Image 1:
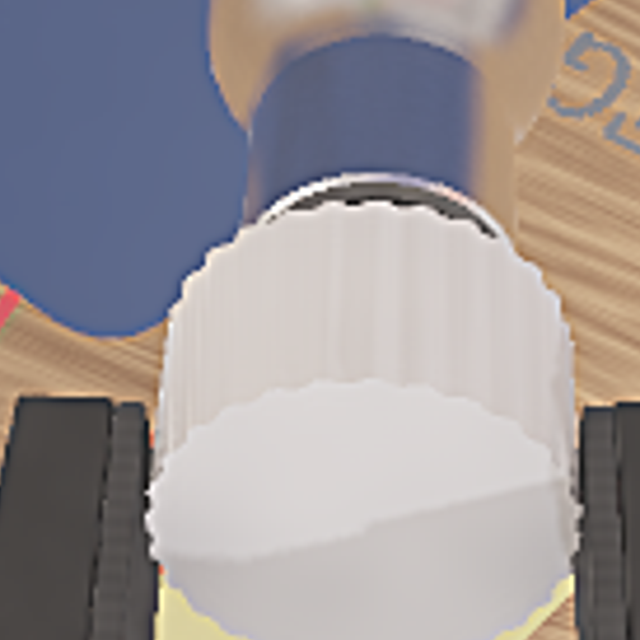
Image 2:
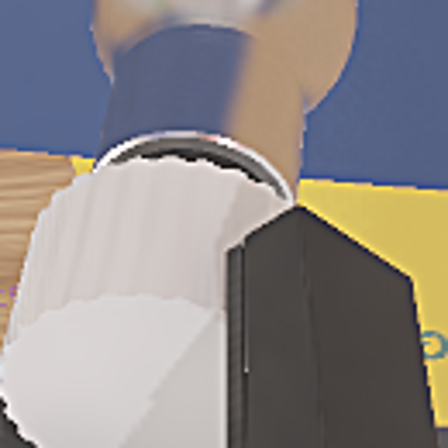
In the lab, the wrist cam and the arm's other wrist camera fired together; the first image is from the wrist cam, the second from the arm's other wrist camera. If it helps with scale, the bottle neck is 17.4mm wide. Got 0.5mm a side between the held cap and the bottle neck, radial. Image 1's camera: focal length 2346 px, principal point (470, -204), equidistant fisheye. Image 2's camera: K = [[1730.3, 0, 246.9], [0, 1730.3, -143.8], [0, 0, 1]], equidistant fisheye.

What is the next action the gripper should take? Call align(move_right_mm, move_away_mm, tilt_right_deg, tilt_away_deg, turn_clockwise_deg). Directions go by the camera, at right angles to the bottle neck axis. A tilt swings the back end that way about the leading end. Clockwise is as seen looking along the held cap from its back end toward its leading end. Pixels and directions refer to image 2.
align(0.2, -0.4, 0, 0, 0)
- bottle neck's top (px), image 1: (378, 286)
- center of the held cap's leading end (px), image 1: (368, 353)
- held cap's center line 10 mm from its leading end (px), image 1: (365, 475)
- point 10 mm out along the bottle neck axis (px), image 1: (374, 400)
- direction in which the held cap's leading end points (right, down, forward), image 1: [-0.01, -0.50, 0.87]
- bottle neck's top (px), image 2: (190, 212)
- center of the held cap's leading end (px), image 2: (178, 266)
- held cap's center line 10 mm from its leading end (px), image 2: (163, 359)
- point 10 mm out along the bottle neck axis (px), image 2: (175, 299)
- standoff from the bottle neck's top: 5.9 mm
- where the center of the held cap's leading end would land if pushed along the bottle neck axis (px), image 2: (187, 215)
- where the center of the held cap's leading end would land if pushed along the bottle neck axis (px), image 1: (371, 287)
